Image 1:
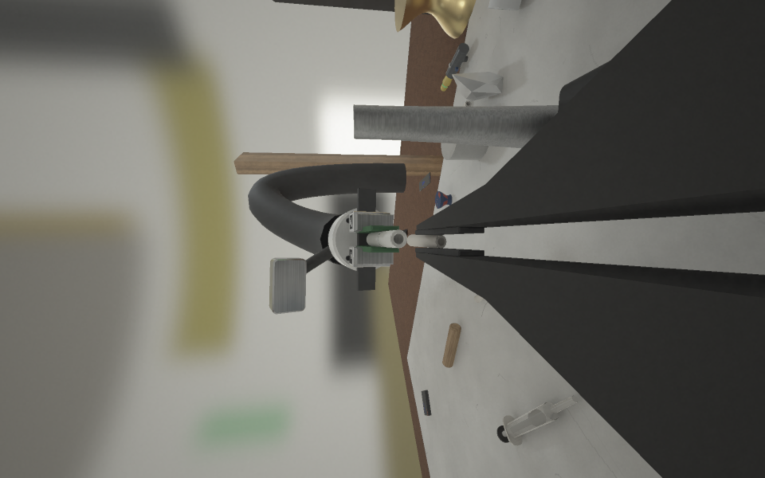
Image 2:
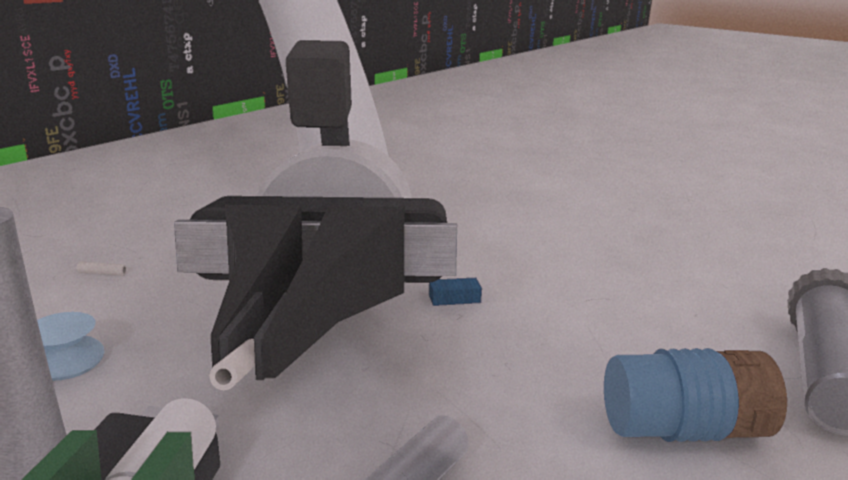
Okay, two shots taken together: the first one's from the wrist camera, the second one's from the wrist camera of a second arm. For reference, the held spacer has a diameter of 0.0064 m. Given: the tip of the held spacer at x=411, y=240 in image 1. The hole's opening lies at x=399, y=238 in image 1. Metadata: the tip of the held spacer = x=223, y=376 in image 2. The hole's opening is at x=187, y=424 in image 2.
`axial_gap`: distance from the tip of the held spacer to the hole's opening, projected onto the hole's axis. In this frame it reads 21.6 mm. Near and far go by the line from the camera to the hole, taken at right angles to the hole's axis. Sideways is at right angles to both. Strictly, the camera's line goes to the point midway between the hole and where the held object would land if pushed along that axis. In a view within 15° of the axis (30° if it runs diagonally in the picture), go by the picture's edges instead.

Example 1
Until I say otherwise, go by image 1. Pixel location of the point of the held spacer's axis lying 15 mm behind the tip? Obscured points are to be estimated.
x=427, y=241
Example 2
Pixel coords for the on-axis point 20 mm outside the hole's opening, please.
x=411, y=238
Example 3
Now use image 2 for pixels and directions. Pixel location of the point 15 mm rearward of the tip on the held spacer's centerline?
x=242, y=360
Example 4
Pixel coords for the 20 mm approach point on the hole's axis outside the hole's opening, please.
x=217, y=382
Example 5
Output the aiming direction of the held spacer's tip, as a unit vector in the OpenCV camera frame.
[-0.03, 0.08, -1.00]
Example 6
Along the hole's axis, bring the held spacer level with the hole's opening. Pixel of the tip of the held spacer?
x=192, y=420
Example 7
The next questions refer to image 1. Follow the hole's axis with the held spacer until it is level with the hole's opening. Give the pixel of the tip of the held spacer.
x=397, y=240
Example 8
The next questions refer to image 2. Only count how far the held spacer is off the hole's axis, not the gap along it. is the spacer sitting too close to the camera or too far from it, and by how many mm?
too close to the camera, 1.2 mm
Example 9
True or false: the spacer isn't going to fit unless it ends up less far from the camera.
False
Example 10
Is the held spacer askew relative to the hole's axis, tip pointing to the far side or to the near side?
near side
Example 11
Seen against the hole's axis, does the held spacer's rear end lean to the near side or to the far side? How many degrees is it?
6° to the far side
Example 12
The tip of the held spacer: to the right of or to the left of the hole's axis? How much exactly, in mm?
0.4 mm right
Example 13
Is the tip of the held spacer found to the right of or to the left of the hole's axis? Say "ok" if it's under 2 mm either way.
ok
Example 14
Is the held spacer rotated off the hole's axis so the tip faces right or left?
left
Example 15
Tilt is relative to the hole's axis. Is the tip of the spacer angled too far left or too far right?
Too far left
